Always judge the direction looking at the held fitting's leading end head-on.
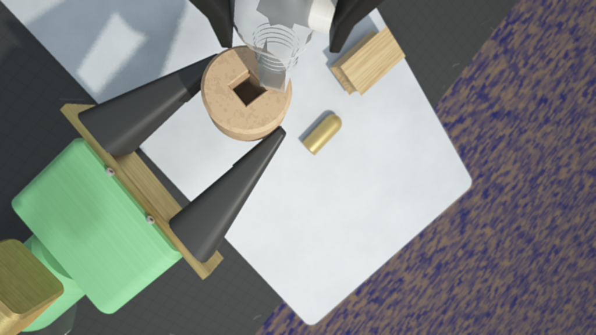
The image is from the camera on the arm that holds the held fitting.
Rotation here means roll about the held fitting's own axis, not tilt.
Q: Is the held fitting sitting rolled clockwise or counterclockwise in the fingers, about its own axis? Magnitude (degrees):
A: 16.0° counterclockwise
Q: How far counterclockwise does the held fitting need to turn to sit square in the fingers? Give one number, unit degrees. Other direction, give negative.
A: -16.0
